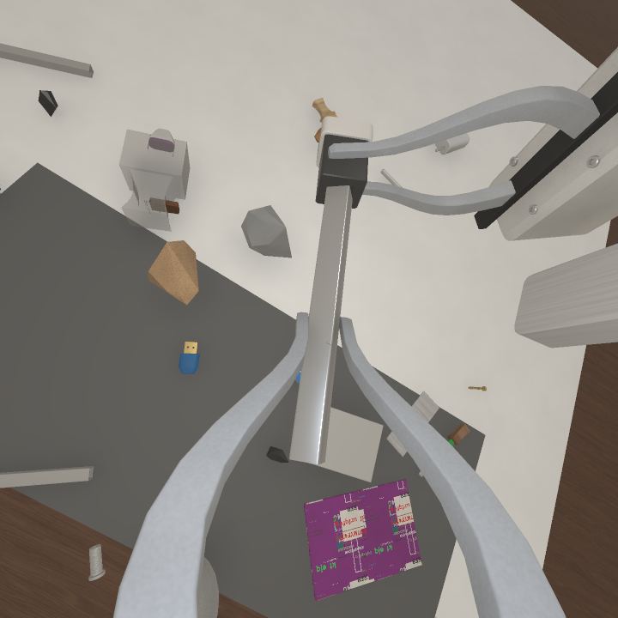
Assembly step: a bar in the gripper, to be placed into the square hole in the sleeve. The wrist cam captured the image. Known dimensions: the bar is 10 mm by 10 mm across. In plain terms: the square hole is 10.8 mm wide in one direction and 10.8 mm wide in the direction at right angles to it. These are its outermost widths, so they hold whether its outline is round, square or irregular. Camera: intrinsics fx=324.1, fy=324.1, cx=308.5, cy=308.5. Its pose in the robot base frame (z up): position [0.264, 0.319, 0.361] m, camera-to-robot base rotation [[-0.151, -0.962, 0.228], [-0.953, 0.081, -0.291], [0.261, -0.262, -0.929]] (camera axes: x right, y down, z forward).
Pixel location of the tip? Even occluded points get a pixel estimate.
(339,194)

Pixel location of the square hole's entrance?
(339,192)

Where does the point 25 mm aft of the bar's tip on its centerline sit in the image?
(333,244)

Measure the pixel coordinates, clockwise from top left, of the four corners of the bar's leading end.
(326,186), (349,185), (352,200), (330,202)

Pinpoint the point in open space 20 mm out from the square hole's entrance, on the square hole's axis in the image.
(336,232)

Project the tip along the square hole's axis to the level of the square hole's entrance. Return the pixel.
(339,193)

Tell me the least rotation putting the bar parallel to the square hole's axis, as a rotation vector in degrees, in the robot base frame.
[0, 0, 2]

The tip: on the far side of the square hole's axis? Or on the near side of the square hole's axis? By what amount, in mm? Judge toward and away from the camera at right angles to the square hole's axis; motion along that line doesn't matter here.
0 mm

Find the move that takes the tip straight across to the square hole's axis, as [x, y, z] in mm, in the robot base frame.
[0.0, 0.0, 0.3]

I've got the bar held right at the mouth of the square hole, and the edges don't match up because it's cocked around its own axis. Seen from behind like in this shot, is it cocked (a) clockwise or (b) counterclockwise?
b

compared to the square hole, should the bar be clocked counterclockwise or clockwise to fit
clockwise

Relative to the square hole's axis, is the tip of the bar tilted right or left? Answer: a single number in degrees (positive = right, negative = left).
2

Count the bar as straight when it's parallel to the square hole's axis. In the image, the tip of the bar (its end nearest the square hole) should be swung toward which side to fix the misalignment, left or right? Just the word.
left

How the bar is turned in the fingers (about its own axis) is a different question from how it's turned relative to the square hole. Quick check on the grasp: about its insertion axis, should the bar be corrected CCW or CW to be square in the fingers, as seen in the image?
CW

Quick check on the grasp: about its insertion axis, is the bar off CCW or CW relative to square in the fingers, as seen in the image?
CCW

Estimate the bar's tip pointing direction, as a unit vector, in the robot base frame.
[0.96, -0.29, -0.02]
